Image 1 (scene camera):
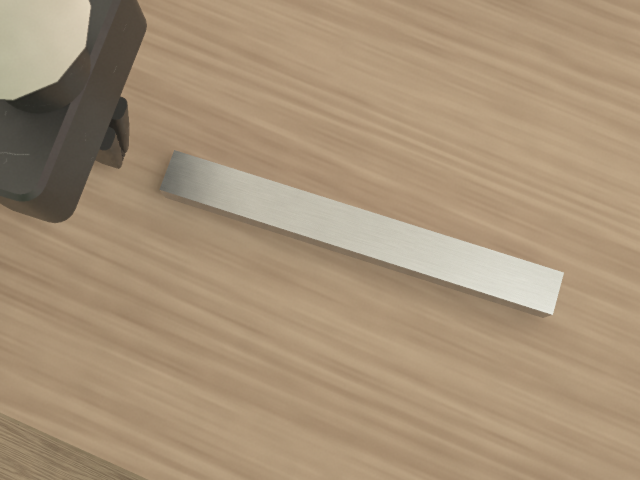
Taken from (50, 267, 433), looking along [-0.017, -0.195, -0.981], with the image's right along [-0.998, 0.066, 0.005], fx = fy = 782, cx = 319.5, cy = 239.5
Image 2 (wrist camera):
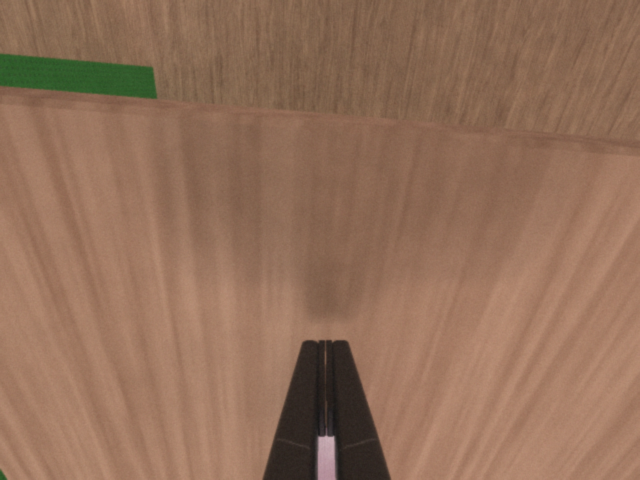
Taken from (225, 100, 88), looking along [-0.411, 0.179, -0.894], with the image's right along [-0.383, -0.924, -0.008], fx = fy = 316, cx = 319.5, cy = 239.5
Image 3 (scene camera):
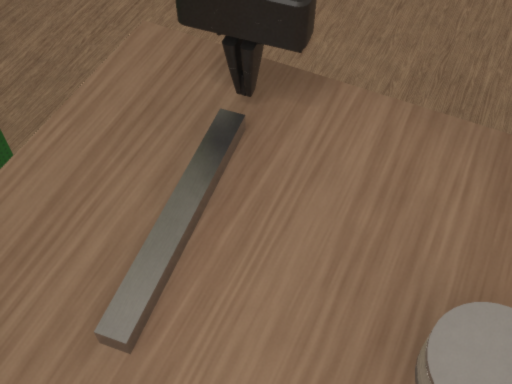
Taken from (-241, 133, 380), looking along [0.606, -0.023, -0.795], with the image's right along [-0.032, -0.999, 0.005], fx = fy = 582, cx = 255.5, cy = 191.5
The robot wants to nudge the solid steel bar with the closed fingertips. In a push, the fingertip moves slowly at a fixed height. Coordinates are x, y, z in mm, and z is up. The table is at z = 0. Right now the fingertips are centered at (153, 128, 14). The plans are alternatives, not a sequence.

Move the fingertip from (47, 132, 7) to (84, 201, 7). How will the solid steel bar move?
It slides, and turns counterclockwise by about 30° (seen from above).

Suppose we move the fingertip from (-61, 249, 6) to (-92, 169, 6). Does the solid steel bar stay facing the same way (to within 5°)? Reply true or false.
false

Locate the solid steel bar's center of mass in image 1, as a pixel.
(358, 234)
